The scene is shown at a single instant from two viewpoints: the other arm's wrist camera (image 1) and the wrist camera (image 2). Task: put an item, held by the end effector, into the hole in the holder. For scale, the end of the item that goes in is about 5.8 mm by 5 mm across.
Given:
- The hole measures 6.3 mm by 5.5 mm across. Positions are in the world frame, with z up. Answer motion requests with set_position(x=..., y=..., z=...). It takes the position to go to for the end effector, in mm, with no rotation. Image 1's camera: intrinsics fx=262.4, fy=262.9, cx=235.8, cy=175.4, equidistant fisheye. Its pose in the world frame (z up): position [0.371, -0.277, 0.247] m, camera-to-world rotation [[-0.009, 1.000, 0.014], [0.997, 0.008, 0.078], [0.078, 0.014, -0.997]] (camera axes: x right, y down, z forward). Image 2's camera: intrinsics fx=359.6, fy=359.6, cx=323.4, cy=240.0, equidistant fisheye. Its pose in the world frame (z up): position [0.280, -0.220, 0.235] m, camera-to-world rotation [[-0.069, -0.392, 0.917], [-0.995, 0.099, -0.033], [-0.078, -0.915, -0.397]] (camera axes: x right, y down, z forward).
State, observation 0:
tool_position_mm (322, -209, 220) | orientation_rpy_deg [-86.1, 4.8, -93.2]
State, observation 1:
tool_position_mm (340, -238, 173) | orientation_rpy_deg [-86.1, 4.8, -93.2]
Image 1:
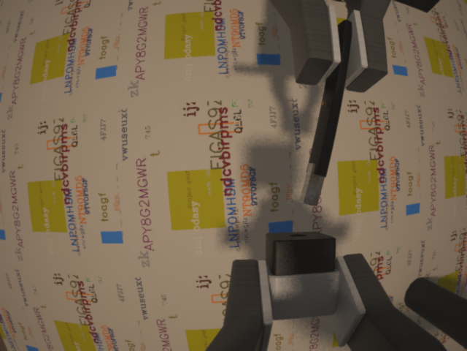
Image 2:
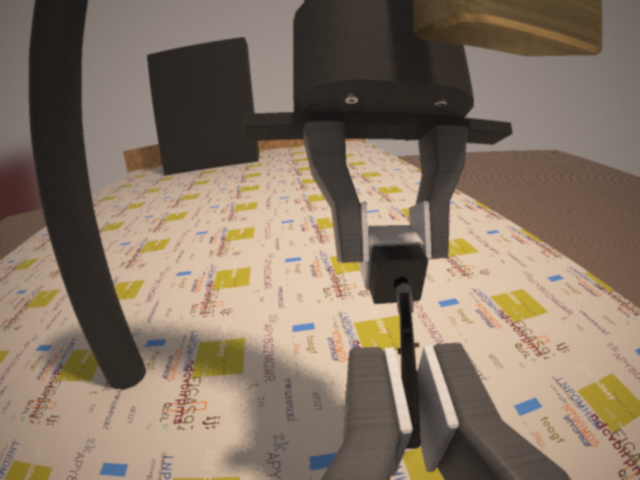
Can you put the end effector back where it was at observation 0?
set_position(x=322, y=-209, z=220)

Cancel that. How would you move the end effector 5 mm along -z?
set_position(x=340, y=-238, z=168)
